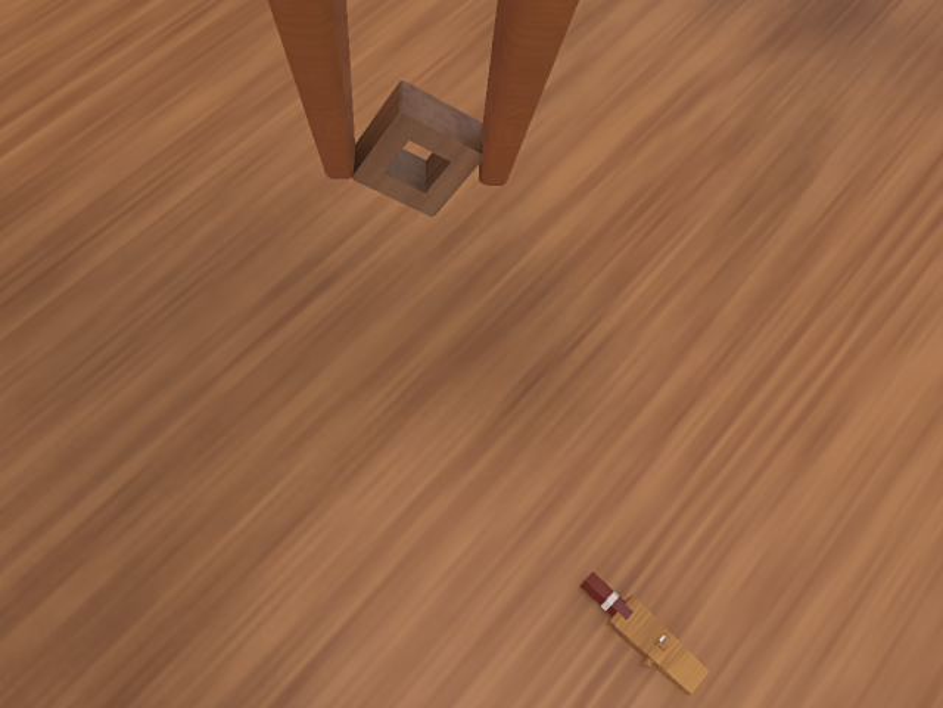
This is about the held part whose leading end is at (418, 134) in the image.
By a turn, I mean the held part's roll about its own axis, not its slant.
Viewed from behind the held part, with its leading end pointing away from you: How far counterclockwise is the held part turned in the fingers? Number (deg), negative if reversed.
-30
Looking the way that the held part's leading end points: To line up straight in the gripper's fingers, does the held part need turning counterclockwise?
Yes
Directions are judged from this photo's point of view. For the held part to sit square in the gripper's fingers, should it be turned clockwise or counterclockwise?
Counterclockwise
